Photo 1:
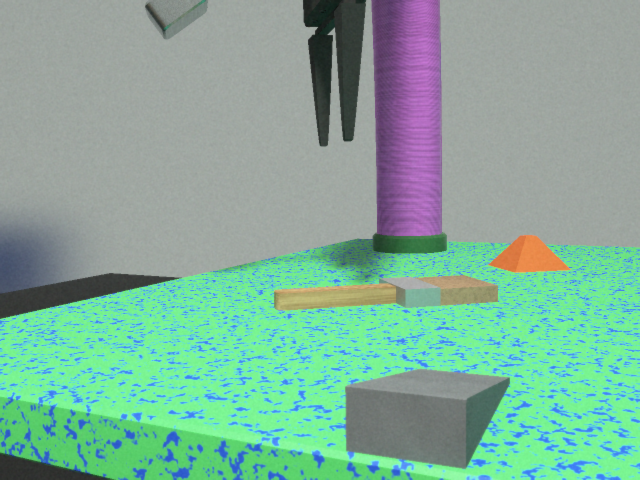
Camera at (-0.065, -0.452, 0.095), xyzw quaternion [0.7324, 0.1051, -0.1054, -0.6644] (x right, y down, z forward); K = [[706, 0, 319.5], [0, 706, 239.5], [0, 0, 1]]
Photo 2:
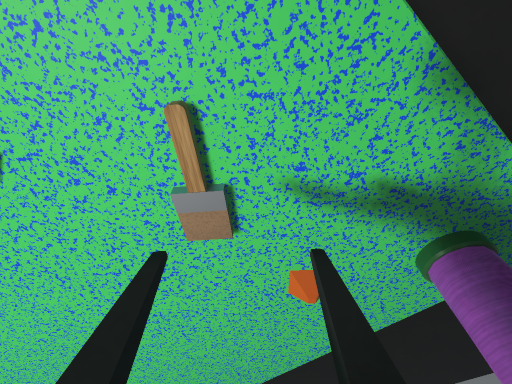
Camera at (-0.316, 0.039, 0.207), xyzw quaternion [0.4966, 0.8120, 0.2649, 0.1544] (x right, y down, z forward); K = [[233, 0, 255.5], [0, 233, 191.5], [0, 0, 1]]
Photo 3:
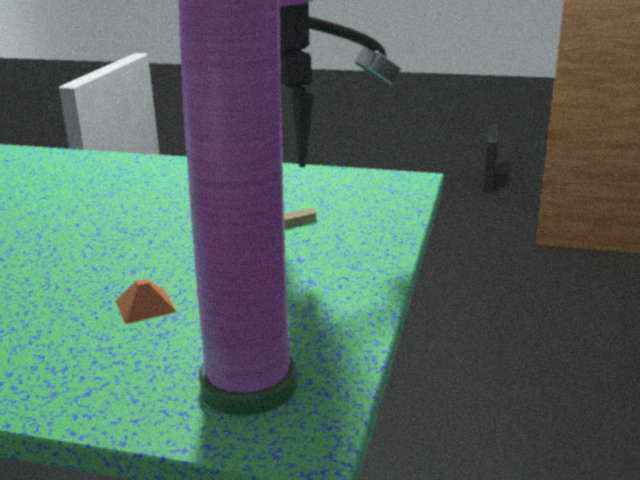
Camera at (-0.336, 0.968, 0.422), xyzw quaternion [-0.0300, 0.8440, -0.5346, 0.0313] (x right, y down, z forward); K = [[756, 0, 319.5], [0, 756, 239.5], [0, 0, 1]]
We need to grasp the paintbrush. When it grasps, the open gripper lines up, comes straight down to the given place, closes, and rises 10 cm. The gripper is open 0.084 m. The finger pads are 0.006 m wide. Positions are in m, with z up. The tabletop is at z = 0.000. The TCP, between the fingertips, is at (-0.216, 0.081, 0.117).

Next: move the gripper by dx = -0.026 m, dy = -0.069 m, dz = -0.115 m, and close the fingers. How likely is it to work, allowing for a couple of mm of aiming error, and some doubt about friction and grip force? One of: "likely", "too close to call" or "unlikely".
too close to call

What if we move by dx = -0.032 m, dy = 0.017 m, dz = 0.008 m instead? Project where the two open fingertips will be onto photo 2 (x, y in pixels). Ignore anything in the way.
(212, 240) and (377, 237)

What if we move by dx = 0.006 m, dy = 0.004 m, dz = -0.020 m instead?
(179, 237) and (304, 235)
